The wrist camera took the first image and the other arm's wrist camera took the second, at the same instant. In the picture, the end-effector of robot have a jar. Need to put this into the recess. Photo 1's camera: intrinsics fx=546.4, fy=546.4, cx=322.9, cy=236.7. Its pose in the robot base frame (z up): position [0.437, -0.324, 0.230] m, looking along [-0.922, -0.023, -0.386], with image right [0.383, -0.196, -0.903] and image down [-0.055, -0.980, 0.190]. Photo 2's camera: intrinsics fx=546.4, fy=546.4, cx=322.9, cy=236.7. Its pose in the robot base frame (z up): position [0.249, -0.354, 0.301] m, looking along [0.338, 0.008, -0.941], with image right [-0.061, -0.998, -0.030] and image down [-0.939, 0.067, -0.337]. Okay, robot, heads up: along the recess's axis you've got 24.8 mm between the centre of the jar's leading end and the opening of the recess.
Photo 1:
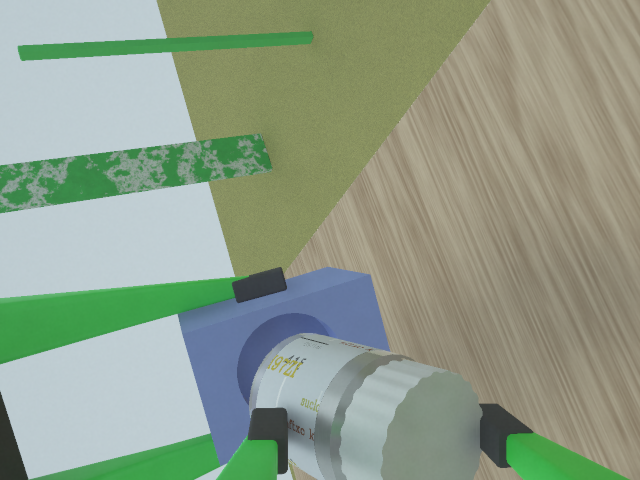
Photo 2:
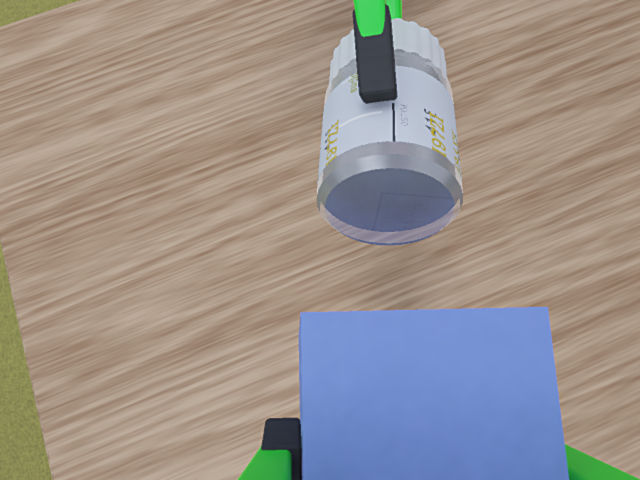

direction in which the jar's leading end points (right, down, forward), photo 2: [-0.06, 0.83, -0.56]

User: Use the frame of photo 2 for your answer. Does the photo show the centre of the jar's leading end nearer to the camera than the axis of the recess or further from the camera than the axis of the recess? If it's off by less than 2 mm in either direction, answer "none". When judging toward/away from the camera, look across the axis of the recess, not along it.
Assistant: nearer
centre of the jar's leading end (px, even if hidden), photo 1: (298, 392)
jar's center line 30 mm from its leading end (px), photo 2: (387, 116)
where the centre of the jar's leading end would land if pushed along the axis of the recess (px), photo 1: (278, 370)
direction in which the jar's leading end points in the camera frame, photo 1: [-0.61, -0.01, 0.79]
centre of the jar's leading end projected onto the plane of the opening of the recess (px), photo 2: (395, 321)
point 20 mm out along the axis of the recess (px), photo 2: (389, 235)

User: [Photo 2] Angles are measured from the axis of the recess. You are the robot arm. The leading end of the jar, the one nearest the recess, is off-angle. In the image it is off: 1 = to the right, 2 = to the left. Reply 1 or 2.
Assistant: 2

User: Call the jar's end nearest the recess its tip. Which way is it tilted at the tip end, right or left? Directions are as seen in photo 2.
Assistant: left
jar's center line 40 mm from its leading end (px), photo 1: (405, 435)
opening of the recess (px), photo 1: (292, 368)

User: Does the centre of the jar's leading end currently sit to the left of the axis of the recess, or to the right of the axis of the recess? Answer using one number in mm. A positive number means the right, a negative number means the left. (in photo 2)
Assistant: 0.1

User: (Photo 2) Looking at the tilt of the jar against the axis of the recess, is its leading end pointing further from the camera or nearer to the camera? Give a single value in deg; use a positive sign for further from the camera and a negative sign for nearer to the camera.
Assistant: -20.9

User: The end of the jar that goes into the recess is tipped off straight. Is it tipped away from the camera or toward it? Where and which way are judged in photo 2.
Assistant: toward
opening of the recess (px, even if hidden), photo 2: (394, 323)
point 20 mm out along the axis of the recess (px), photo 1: (309, 384)
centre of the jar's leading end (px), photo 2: (388, 210)

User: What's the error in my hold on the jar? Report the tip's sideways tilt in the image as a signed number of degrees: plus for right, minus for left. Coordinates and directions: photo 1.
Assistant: -21.0°

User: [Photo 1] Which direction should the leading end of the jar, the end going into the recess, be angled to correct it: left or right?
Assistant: right

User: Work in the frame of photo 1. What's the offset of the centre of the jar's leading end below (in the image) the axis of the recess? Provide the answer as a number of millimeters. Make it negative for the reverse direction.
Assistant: 0.5
